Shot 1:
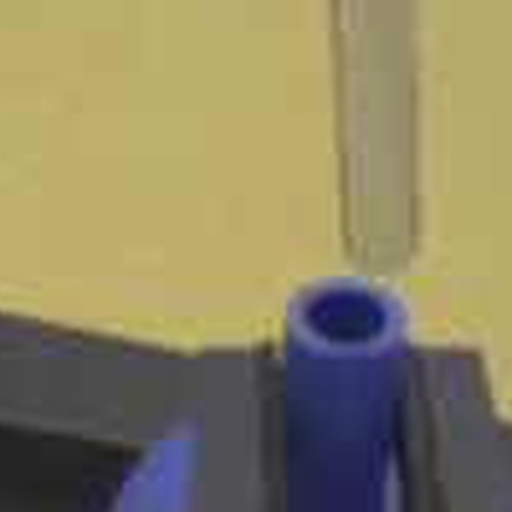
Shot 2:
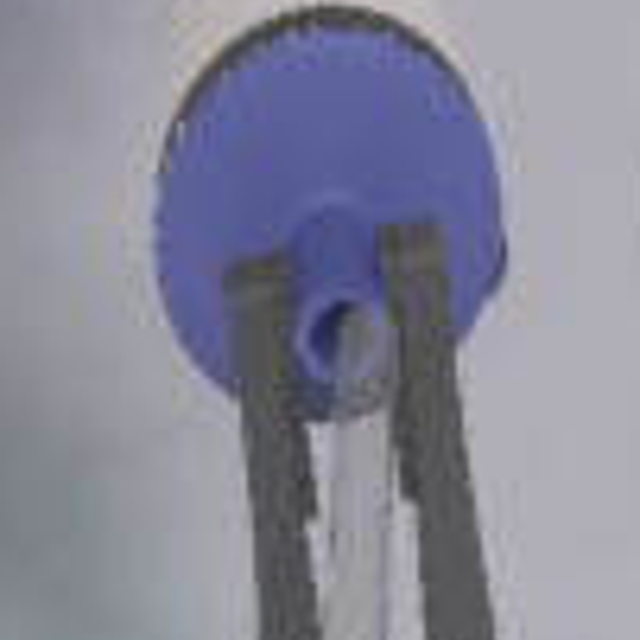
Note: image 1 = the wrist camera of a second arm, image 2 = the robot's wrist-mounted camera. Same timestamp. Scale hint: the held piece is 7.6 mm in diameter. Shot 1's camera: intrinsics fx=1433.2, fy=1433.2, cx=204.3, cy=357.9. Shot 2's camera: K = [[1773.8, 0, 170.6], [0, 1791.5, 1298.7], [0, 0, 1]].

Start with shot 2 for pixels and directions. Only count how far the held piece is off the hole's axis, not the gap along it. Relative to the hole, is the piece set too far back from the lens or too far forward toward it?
Too far forward toward the lens, 2 mm.

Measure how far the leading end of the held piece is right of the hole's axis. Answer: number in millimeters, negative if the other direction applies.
3

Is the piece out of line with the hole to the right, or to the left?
right

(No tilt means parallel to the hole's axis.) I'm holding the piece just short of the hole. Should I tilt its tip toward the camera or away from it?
Away from the camera.
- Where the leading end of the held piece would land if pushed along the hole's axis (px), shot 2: [363, 315]
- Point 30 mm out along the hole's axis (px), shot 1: [368, 53]
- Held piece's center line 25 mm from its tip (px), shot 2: [362, 454]
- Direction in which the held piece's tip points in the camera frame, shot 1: [0.11, 0.62, 0.78]
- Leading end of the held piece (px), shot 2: [367, 336]
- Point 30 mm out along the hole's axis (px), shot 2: [356, 430]
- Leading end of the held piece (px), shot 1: [381, 248]

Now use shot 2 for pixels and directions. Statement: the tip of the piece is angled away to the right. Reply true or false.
true

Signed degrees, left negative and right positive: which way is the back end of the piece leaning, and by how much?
-7°
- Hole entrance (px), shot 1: [346, 315]
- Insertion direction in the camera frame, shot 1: [0.00, 0.74, 0.67]
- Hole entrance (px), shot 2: [341, 335]
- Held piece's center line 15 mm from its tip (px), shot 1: [378, 137]
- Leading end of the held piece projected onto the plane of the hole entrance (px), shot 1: [375, 303]
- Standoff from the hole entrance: 7 mm
